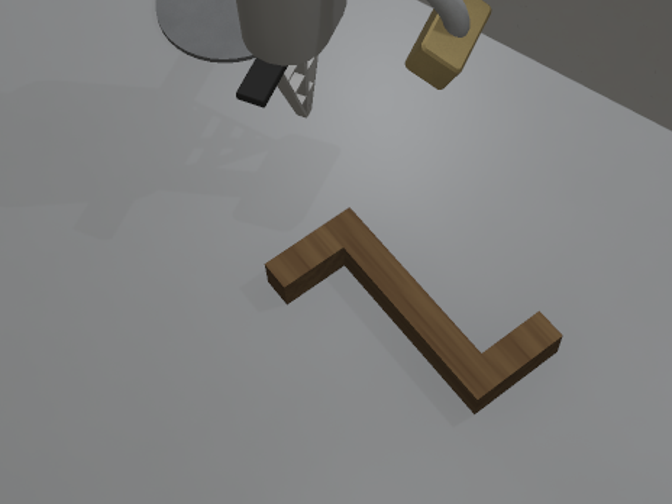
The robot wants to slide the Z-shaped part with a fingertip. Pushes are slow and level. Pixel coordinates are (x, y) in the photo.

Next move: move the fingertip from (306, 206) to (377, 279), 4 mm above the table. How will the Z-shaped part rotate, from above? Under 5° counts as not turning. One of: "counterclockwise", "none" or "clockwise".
none
